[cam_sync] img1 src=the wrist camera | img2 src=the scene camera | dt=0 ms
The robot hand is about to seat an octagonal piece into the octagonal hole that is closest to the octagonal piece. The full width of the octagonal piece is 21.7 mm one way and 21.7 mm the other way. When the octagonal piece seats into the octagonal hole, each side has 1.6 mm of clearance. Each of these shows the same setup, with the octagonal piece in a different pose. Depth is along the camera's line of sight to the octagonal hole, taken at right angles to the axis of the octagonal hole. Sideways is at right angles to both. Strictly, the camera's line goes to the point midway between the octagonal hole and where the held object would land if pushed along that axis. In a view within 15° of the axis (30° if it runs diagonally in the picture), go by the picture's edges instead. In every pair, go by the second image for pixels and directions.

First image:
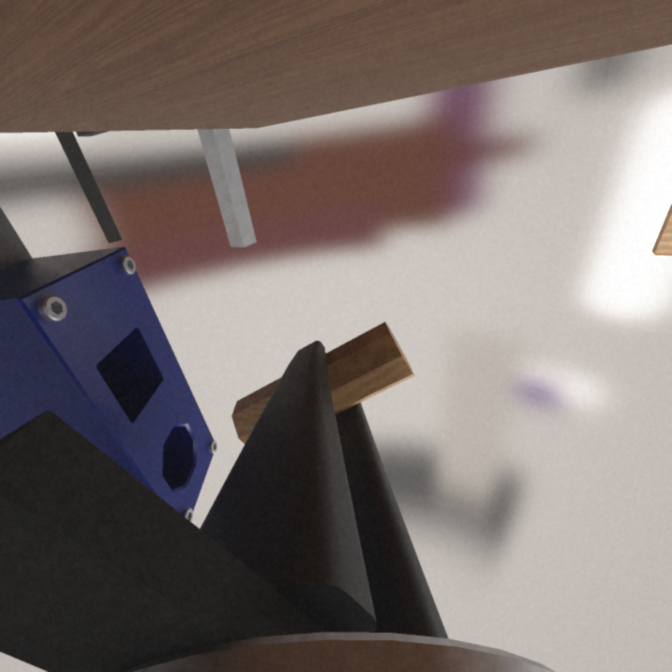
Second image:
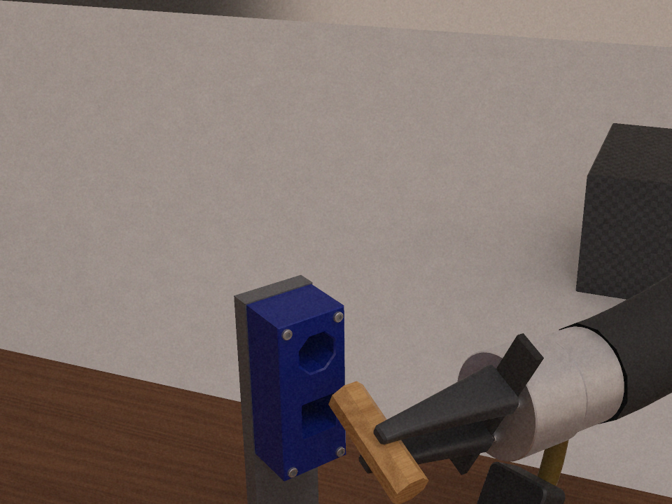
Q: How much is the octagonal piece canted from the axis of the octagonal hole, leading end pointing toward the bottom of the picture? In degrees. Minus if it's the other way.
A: -17

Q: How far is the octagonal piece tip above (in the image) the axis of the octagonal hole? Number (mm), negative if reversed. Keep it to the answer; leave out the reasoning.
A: -9

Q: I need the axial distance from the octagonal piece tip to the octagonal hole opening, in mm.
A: 33 mm

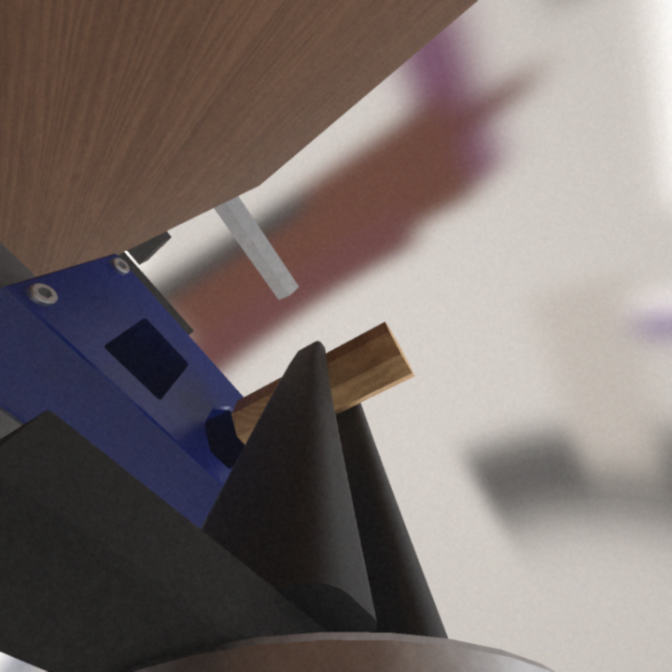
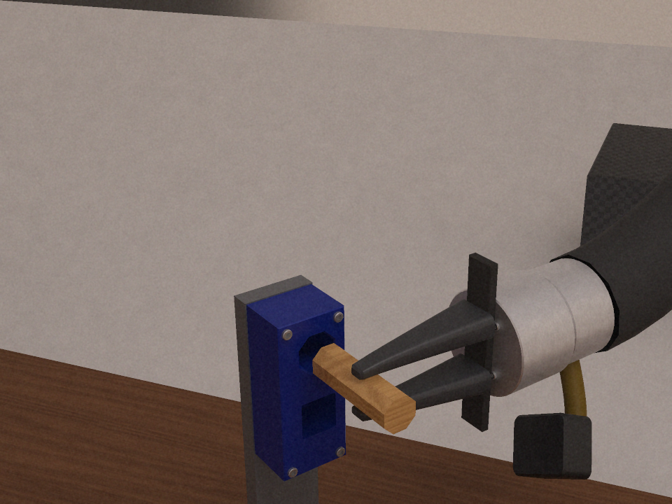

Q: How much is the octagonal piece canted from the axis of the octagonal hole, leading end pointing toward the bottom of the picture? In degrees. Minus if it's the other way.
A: 0

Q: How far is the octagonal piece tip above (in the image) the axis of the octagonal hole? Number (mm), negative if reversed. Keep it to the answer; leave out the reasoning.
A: 0

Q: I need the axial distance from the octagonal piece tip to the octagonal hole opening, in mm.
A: 11 mm

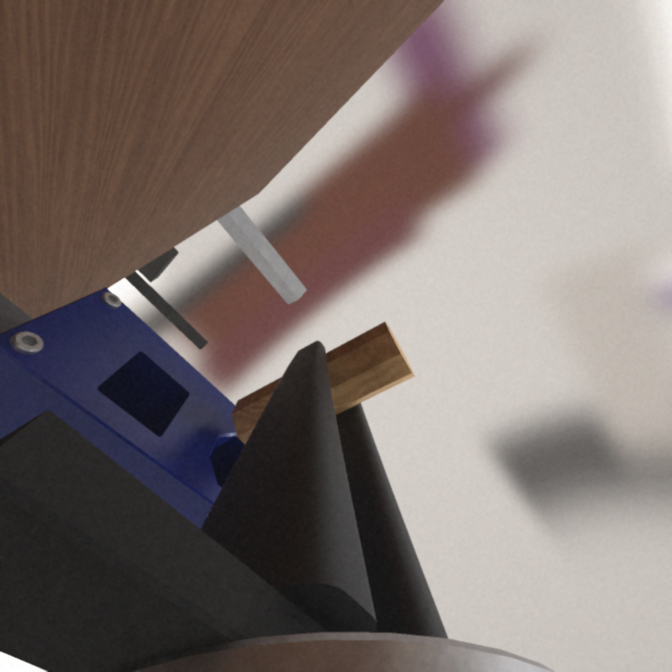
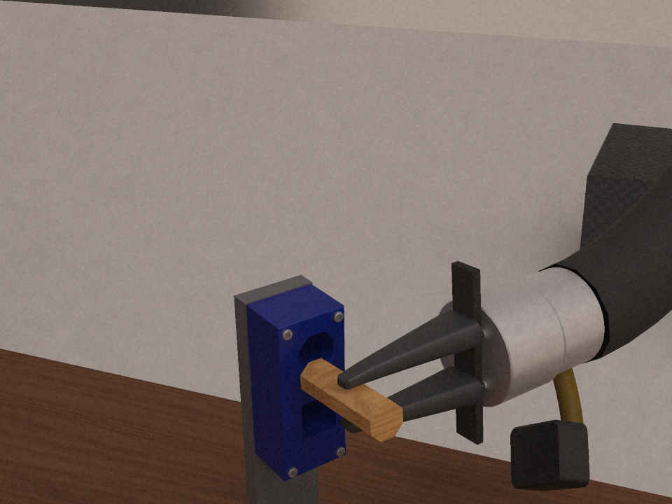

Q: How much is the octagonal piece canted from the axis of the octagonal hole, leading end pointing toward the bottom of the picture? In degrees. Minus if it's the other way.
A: 4

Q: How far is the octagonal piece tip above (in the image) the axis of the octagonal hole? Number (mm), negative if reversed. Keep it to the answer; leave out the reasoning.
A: -12

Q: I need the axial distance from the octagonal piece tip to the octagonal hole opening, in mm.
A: 11 mm

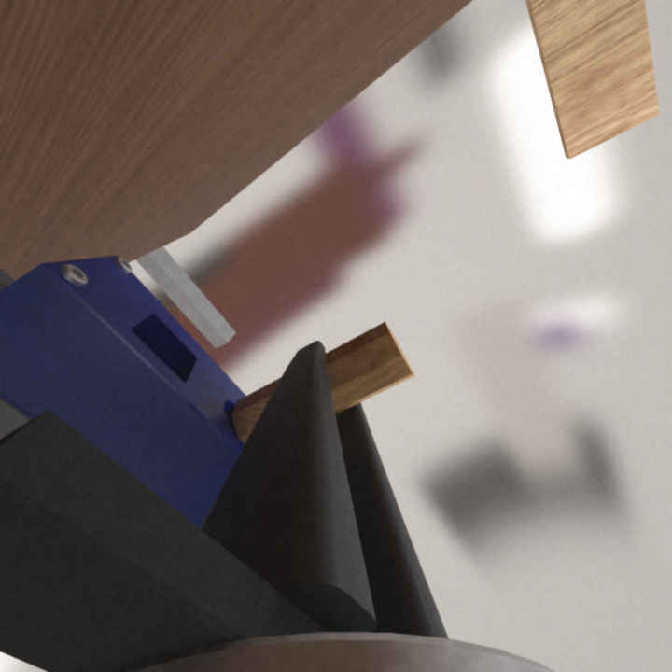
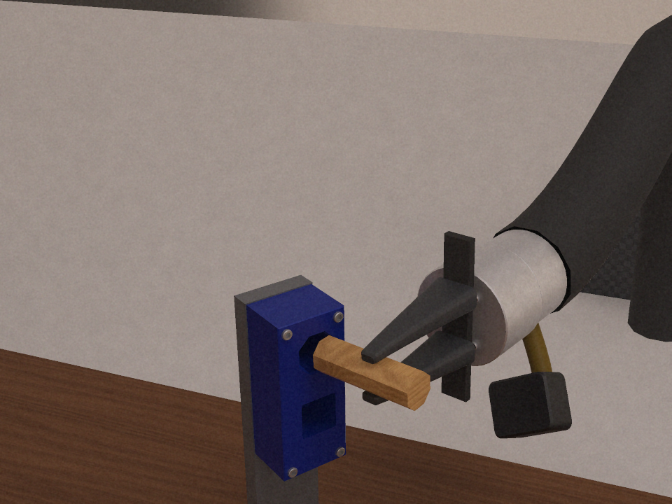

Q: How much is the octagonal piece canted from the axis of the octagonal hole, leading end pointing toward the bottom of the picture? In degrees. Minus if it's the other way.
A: 12

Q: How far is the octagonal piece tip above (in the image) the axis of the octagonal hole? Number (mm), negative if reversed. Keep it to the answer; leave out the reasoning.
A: 3

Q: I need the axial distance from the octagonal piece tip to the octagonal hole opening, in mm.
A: 3 mm
